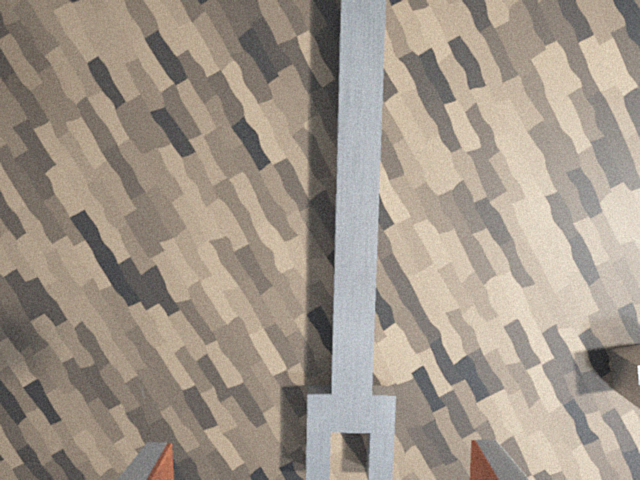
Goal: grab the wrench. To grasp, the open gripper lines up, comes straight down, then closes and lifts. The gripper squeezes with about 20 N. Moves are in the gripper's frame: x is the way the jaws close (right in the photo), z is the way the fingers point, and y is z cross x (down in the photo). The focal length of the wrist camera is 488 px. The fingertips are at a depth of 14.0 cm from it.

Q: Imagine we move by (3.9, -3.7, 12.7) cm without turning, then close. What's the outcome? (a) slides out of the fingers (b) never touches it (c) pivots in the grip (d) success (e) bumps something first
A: d

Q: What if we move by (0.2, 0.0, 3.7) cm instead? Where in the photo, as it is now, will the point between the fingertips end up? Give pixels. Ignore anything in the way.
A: (326, 413)

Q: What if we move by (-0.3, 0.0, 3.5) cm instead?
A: (313, 417)

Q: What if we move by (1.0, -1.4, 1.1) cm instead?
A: (354, 410)

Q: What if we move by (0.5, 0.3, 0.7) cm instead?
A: (338, 471)

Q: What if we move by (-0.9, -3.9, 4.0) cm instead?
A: (294, 308)

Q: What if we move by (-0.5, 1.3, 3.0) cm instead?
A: (307, 459)
